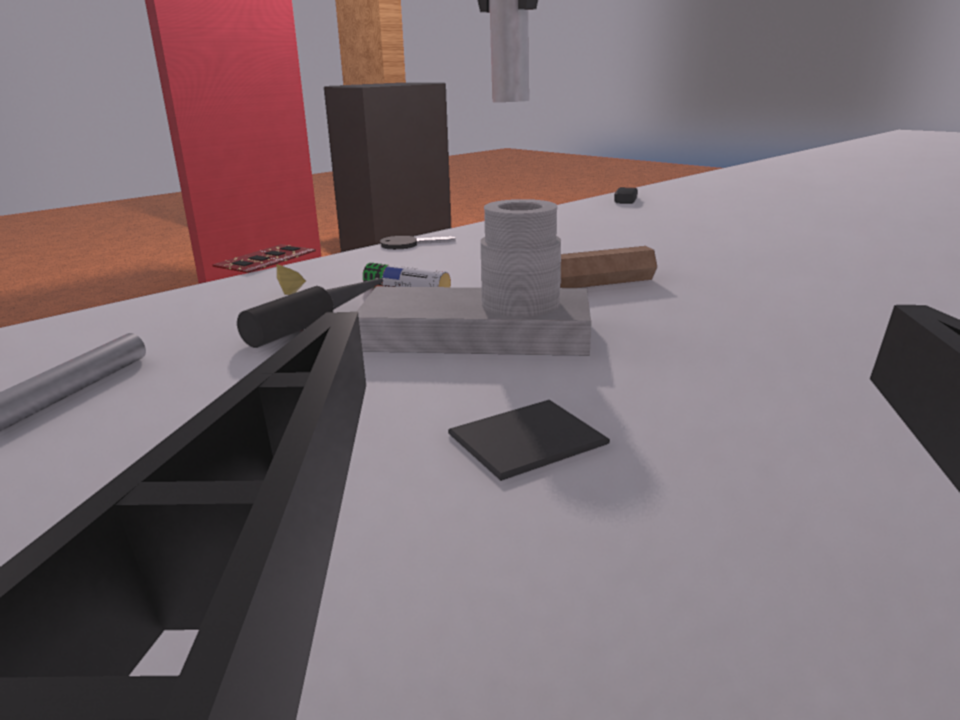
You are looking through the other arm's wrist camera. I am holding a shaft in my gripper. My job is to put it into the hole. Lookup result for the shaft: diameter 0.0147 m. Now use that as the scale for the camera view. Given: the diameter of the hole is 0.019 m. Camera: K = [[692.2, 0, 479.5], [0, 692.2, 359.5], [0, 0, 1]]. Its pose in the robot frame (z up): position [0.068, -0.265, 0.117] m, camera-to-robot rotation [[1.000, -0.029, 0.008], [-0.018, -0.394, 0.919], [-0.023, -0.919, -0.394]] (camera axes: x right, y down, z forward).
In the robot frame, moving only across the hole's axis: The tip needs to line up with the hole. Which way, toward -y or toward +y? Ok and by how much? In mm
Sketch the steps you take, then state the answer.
Move to the right ≈ 3.9 mm, along [1.00, -0.07, 0.00]
Move further from the camera ≈ 6.3 mm, along [0.07, 1.00, 0.00]
y: 3.9 × -0.07 + 6.3 × 1.0 = 6.0 mm
Answer: +y, 6.0 mm
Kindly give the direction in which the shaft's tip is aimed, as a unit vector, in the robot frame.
[0.01, -0.01, -1.00]
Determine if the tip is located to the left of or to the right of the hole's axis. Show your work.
Tip at x=510, y=101, hole at x=520, y=206
Gap along the axis ≈ 42.5 mm
Pushed straight in, it lands at x=511, y=209
Its miss has a component of 9.2 px to the left
Scale that way ≈ 2.35 px/mm
Offset = 9.2 / 2.35 = 3.9 mm
Answer: left
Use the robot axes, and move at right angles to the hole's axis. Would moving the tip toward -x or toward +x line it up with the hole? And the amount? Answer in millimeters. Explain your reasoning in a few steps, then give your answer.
Move to the right ≈ 3.9 mm, along [1.00, -0.07, 0.00]
Move further from the camera ≈ 6.3 mm, along [0.07, 1.00, 0.00]
x: 3.9 × 1.0 + 6.3 × 0.07 = 4.3 mm
Answer: +x, 4.3 mm
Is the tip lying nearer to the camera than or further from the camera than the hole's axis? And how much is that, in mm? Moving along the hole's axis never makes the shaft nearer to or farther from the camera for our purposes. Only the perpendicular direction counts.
Hard to tell from this view: somewhere between 10.0 mm nearer and 0.0 mm. A closer look or another angle would help.
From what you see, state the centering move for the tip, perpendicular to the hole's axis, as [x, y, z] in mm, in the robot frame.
[4.3, 6.0, 0.0]
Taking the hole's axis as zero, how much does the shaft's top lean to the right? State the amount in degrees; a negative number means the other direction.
-1
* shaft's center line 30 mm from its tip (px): x=509, y=17
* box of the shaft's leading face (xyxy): [492, 100, 529, 102]
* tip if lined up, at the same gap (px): x=520, y=100
